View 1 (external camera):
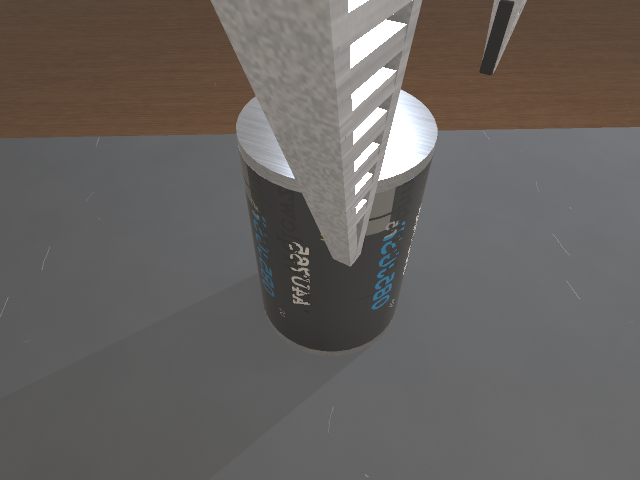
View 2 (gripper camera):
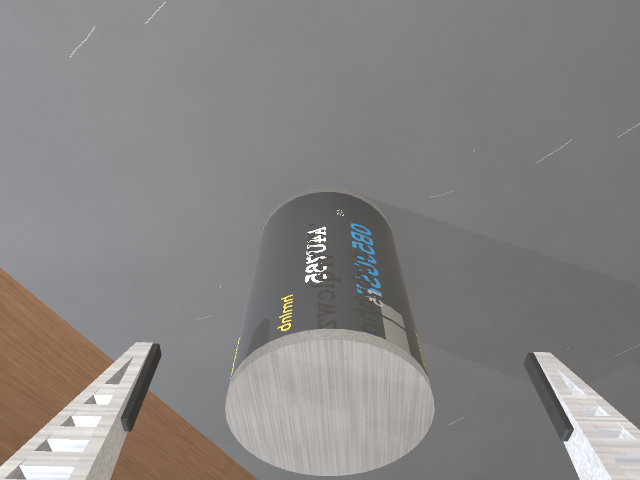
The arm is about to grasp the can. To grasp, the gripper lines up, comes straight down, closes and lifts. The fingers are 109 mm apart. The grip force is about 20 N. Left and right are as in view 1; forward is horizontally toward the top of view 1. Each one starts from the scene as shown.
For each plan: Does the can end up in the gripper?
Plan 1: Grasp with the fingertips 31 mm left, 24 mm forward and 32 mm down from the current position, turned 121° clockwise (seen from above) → Yes.
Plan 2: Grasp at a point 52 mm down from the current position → No.
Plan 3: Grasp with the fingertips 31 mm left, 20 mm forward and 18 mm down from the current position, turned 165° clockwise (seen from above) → Yes.
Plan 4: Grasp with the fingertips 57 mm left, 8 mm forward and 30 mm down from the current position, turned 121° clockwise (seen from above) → No.
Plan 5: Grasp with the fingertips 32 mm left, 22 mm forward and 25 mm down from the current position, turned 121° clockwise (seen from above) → Yes.
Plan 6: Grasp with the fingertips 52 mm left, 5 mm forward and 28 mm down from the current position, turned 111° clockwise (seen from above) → No.
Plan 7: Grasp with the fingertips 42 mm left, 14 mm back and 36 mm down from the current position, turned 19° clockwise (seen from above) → No.
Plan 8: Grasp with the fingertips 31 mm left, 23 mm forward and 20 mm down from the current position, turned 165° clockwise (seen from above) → Yes.
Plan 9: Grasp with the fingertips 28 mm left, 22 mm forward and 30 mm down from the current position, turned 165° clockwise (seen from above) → Yes.
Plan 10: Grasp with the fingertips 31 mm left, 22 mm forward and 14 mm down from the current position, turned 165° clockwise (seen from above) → Yes.
